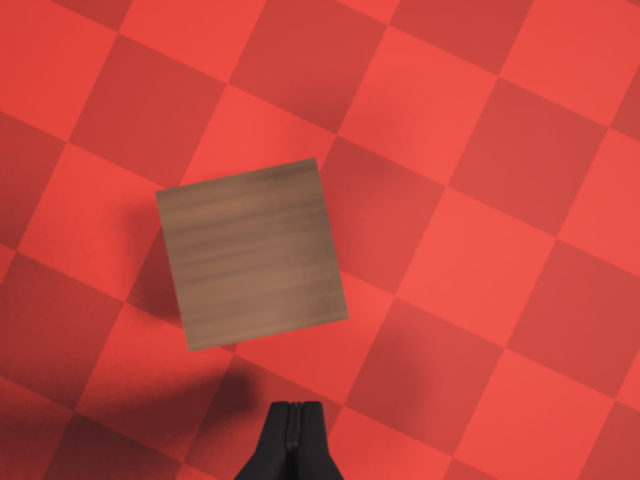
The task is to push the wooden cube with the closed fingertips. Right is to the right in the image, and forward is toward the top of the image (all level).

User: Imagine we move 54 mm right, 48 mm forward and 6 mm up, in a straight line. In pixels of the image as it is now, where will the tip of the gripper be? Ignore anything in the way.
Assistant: (455, 296)

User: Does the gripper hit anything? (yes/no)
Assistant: no

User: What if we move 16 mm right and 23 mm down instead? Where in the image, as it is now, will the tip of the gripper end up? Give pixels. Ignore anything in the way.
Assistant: (339, 399)
